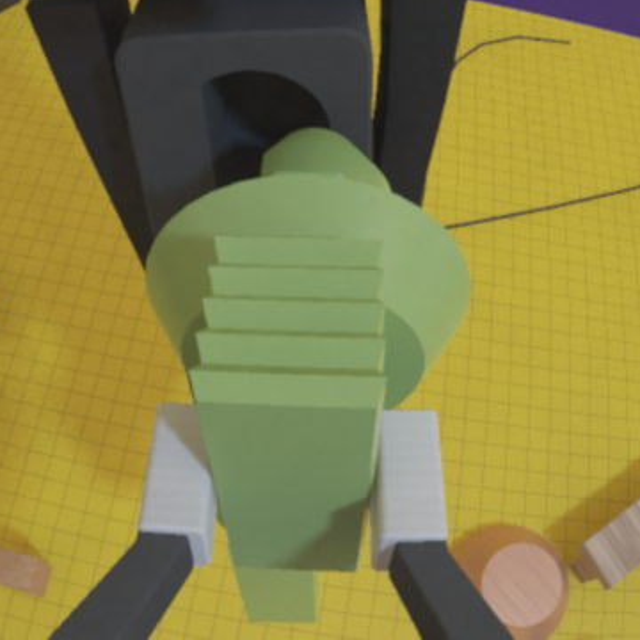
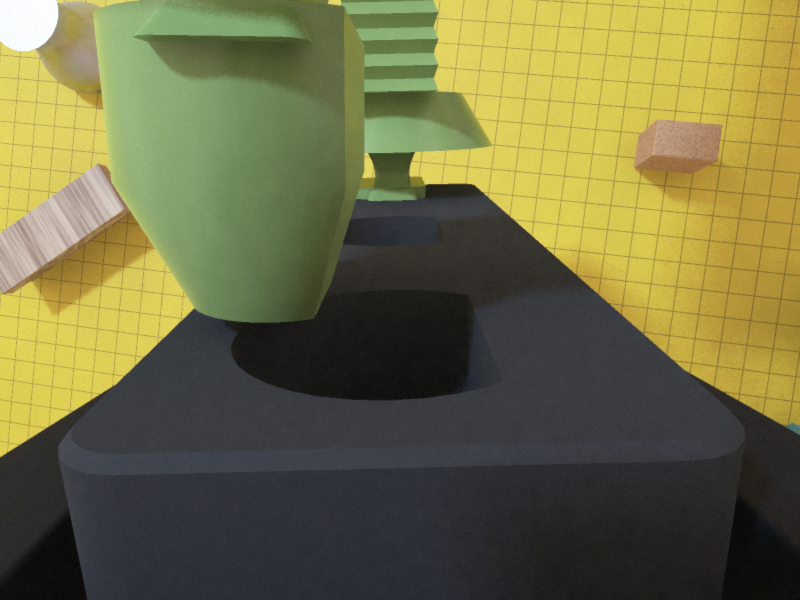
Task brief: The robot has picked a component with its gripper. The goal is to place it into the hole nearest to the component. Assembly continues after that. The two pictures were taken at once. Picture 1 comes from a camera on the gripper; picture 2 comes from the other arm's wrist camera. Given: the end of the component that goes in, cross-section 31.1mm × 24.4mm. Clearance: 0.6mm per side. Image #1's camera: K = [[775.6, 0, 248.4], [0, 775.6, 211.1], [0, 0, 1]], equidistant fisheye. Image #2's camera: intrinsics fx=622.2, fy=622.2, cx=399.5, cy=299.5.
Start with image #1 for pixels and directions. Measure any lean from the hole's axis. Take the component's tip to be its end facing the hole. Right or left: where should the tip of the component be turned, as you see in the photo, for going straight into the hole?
left

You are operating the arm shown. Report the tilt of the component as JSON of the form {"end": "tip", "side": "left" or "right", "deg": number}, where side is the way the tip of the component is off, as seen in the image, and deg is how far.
{"end": "tip", "side": "right", "deg": 2.1}

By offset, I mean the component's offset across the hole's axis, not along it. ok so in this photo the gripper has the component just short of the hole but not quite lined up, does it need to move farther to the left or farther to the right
farther to the left

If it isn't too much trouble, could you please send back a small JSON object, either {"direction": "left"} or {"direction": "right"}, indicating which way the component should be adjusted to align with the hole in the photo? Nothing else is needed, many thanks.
{"direction": "left"}

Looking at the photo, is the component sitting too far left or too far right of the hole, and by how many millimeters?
Too far right, 13.0 mm

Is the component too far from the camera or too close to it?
Too far from the camera, by 4.2 mm.

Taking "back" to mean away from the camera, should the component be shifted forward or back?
forward
